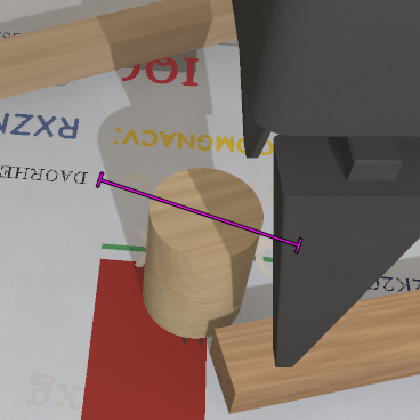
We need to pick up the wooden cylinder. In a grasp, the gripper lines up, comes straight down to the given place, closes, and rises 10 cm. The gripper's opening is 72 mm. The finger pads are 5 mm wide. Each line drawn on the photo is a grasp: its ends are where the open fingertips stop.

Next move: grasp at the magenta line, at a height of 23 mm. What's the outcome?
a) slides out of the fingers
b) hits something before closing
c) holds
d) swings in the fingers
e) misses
a
